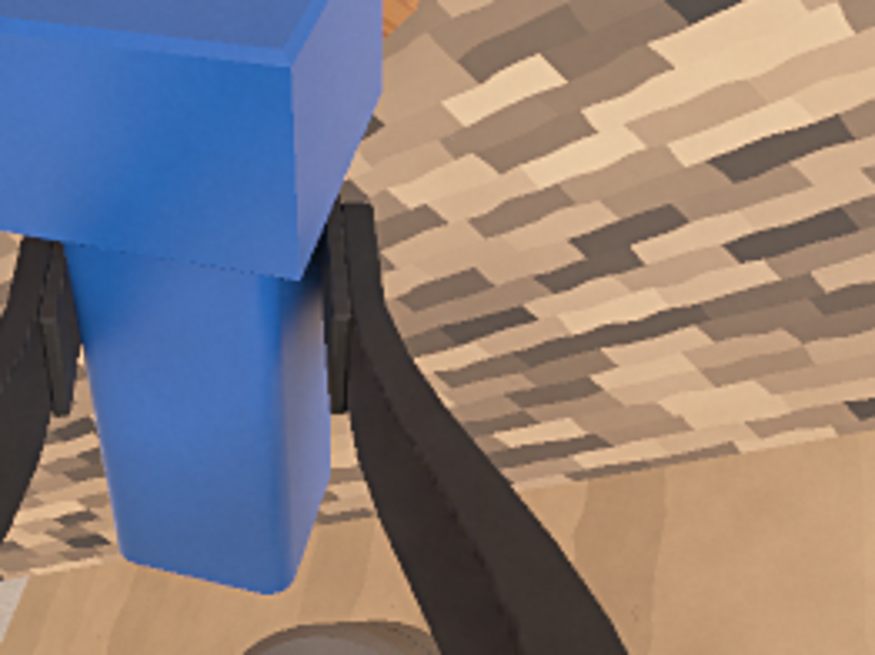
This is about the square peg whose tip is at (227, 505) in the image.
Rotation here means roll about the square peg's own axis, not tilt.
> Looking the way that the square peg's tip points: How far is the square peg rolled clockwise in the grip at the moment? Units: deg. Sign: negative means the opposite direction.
18.0

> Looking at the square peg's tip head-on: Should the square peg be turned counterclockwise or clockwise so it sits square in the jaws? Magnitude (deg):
clockwise, 18.0 degrees

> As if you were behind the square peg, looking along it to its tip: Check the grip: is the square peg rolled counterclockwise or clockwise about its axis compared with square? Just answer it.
clockwise

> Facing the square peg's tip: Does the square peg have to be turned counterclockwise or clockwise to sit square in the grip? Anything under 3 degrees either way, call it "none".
clockwise
